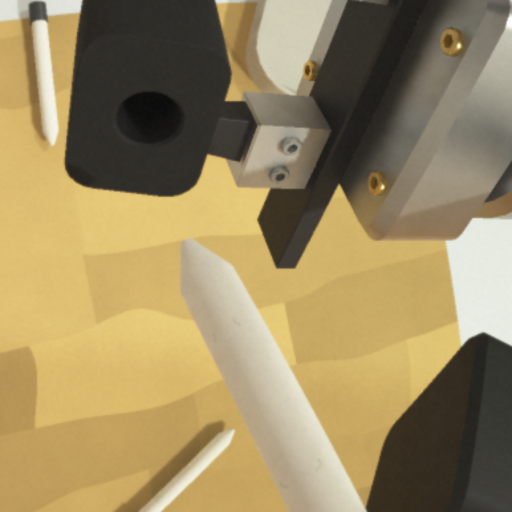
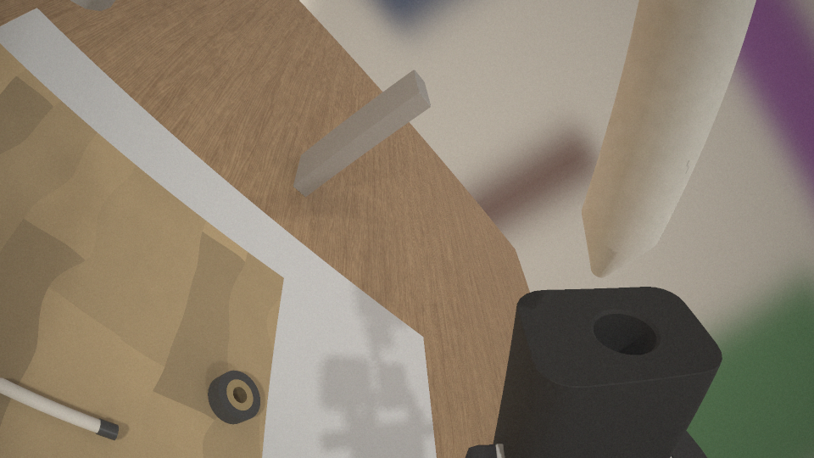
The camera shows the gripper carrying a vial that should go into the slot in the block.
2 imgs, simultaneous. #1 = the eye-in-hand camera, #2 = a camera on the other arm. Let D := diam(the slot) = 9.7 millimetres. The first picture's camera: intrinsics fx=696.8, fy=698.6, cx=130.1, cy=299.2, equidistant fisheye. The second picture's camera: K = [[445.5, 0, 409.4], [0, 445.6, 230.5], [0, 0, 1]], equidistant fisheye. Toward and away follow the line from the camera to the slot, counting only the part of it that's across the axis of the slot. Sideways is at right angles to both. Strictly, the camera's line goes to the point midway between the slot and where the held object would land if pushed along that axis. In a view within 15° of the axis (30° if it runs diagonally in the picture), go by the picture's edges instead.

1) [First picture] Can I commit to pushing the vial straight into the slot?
Not yet. Swing the vial's back end 20 degrees to the left and 5 degrees toward the viewer, pivoting on its tip. Move the vial 4 mm to the left and 12 mm toward the viewer. Then guide it straight in.
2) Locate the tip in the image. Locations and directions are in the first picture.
(186, 243)
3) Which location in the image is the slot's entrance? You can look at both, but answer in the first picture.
(148, 120)
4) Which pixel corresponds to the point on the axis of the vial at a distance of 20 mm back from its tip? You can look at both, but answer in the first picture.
(246, 355)
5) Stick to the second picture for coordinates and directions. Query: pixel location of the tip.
(599, 270)
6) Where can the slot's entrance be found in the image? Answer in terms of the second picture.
(626, 330)
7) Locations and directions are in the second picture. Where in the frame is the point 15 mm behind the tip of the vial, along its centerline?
(647, 157)
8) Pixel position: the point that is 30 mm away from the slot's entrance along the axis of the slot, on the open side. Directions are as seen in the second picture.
(673, 119)
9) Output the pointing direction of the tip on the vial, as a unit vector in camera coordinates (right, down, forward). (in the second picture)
[0.01, 0.70, 0.72]
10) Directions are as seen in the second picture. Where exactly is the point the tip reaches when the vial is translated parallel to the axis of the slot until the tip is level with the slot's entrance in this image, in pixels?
(574, 369)
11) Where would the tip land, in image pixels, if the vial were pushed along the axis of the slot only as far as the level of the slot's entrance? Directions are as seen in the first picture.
(181, 176)
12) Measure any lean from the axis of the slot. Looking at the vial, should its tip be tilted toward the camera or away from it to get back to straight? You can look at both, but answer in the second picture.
toward
